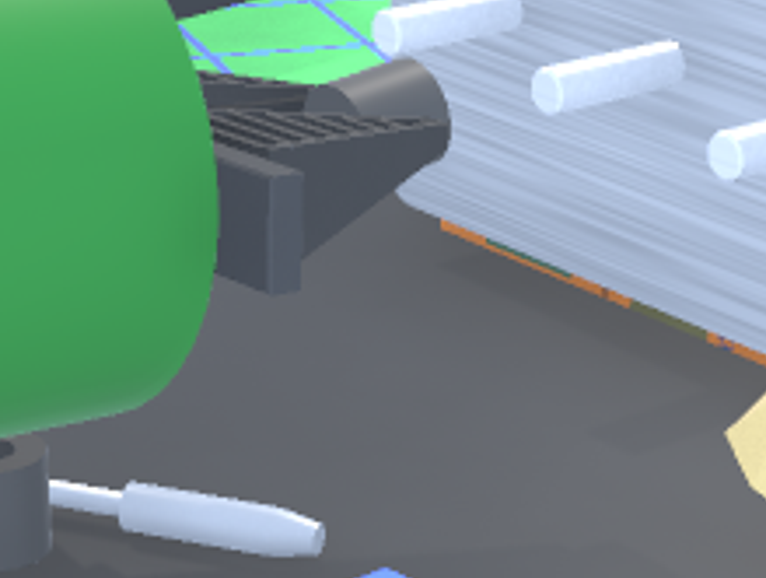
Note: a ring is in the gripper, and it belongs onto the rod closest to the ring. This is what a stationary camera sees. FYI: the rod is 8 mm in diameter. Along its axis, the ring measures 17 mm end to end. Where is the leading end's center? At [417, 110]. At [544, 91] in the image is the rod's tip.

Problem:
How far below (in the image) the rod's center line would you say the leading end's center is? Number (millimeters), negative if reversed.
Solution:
-1.6
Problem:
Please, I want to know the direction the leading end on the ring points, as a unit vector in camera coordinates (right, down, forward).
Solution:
[0.72, -0.41, 0.56]
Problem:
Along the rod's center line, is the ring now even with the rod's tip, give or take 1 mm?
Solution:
no
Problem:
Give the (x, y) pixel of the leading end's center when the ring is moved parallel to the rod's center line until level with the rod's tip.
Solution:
[533, 84]
